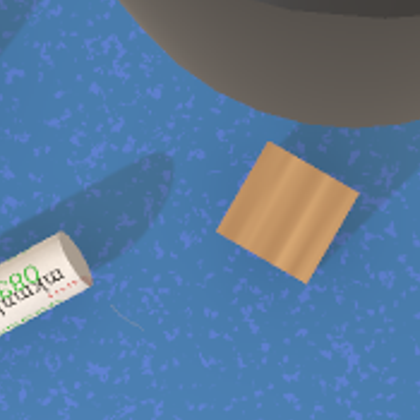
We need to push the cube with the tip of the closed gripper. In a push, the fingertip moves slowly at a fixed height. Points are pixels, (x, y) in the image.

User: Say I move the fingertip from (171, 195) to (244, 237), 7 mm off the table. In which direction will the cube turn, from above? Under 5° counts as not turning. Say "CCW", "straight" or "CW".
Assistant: CCW
